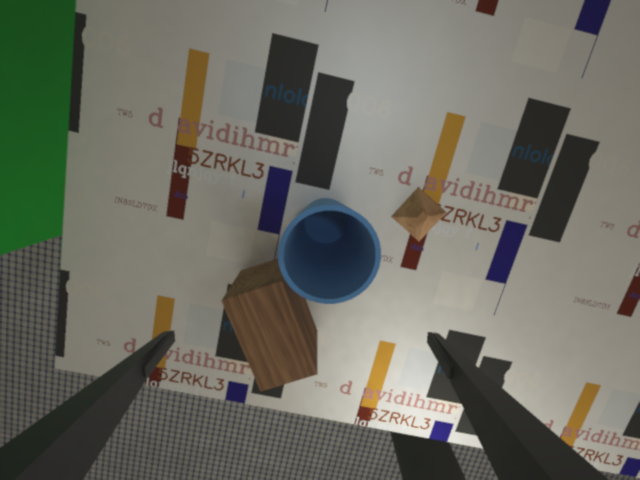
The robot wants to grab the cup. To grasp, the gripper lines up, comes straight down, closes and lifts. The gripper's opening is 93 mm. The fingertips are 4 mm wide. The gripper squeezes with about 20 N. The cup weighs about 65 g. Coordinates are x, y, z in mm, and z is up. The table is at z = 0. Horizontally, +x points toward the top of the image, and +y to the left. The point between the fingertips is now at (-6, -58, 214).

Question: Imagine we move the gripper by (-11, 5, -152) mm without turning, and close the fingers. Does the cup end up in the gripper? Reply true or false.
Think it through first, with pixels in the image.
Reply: Open fingertips: (244, 251) and (362, 252)
Their height above the table: 62 mm
Way in: a finger hits the cup at (372, 271).
Answer: false

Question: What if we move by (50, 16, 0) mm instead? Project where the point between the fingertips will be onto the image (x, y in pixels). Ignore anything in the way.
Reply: (253, 202)

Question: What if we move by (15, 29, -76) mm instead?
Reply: (256, 246)
